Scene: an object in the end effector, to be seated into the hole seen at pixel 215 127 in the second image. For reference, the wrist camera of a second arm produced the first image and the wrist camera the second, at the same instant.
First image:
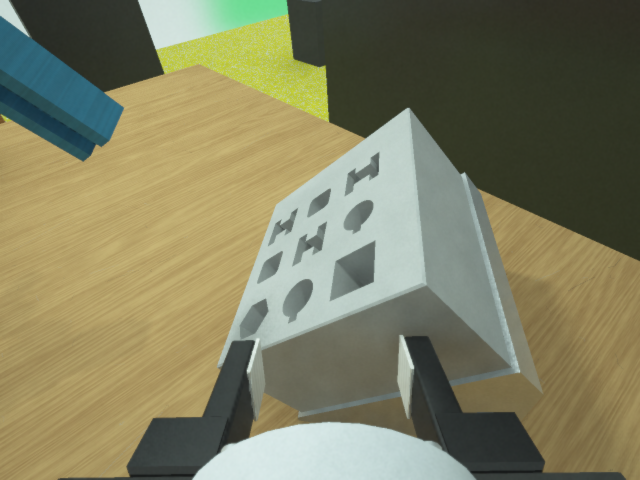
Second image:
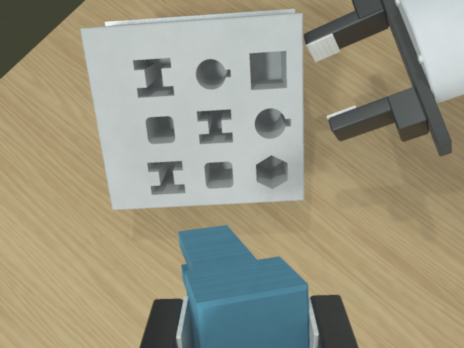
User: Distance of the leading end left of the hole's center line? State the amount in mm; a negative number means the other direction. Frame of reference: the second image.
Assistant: -5.6

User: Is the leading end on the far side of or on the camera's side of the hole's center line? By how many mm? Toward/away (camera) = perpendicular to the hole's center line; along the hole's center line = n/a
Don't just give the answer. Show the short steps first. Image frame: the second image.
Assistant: The second image: leading end at [204, 251], hole at [215, 127]
The first image: leading end at [103, 134], hole at [309, 243]
Let g be the gap along the axis, d the offset away from the second image's camera, and s the offset to the right in the second image
s ≈ 5.6 mm
In the second image it looks 47.8 mm out along the axis: 0.26 g + 0.97 d - 0.04 s = 47.8
In the first image it looks 91.2 mm out along the axis: 0.91 g + 0.34 d - 0.25 s = 91.2
Solving: g = 92.5 mm, d = 24.7 mm
Final answer: Far side, 24.7 mm

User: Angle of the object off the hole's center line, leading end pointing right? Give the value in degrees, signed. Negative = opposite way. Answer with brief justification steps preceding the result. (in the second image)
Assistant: Leading end at [204, 251]
50 mm back along its center line: [237, 310]
If it were straight, that would be at [190, 344]
The difference has a component of 39.4 px right
At about 3.59 px/mm, that's 39.4 / 3.59 = 11.0 mm
Its tail end leans asin(11.0 / 50) = 13° that way, so its leading end points left
Final answer: -13

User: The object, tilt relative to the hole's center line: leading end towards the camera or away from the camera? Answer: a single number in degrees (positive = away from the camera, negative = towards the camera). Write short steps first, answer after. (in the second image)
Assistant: Leading end at [204, 251]
50 mm back along its center line: [237, 310]
If it were straight, that would be at [190, 344]
The difference has a component of 35.0 px towards the camera
At about 2.92 px/mm, that's 35.0 / 2.92 = 12.0 mm
Its tail end leans asin(12.0 / 50) = 14° that way, so its leading end points away from the camera
Final answer: +14
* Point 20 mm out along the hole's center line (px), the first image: [278, 217]
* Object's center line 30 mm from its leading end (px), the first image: [16, 77]
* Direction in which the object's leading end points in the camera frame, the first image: [0.56, 0.44, 0.70]
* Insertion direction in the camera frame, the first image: [0.69, 0.59, 0.43]
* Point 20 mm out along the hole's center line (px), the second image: [212, 136]
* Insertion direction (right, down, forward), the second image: [0.02, -0.35, 0.94]
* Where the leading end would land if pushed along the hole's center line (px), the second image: [217, 169]
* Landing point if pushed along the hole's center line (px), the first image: [274, 263]

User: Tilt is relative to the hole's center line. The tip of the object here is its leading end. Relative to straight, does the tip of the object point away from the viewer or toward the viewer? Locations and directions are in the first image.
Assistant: away
